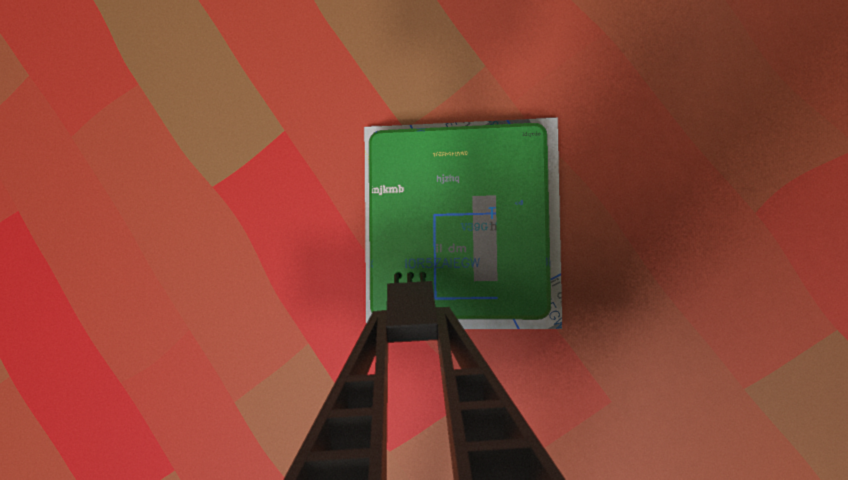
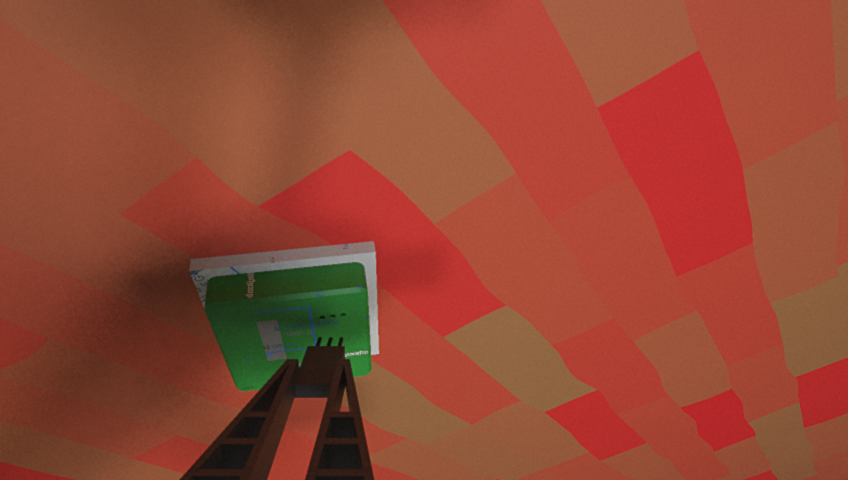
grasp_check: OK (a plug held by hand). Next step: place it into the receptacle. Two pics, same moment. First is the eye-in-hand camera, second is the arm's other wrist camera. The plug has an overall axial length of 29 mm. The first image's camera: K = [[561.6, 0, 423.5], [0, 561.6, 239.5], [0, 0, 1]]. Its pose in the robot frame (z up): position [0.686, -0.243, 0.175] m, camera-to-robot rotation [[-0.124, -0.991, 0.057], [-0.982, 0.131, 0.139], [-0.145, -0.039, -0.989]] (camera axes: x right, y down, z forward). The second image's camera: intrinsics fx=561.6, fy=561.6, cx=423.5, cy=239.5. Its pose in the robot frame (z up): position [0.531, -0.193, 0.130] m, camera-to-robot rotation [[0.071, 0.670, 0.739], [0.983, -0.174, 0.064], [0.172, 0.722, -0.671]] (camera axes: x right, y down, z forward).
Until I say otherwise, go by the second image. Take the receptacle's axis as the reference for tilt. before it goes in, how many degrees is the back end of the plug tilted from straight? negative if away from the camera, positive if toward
+26°

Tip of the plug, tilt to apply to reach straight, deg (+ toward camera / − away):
26°

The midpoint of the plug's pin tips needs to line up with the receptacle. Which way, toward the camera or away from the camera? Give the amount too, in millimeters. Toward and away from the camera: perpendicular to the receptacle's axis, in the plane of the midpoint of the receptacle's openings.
Toward, 0.3 mm

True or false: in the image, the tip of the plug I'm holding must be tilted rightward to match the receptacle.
False

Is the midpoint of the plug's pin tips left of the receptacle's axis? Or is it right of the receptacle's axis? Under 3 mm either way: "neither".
neither
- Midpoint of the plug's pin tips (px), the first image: (409, 274)
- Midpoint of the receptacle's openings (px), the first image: (410, 275)
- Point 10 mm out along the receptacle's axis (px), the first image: (404, 276)
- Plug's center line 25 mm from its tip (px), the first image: (411, 325)
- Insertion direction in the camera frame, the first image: [0.15, 0.04, 0.99]
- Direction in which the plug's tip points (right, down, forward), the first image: [-0.05, -0.41, 0.91]
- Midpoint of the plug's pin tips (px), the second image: (330, 338)
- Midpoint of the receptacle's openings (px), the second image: (332, 316)
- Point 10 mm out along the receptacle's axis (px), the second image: (334, 341)
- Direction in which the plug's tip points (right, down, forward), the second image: [0.00, -0.35, 0.94]
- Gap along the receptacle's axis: 8.5 mm
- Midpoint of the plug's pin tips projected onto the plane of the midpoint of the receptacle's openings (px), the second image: (329, 317)
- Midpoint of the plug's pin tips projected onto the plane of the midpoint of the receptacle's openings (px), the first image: (414, 274)
